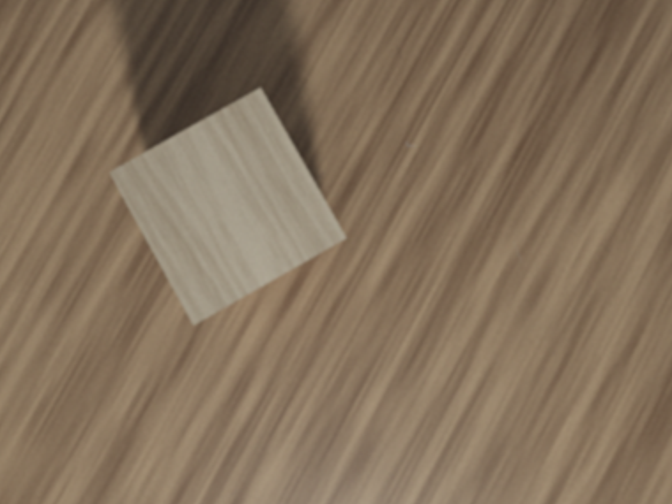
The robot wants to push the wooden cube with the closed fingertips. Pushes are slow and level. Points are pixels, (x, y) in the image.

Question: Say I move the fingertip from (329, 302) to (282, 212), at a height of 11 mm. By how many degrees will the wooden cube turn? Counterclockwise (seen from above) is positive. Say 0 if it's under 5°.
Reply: 34

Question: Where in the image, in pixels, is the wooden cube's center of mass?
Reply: (234, 206)

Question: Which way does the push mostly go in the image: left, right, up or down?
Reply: up
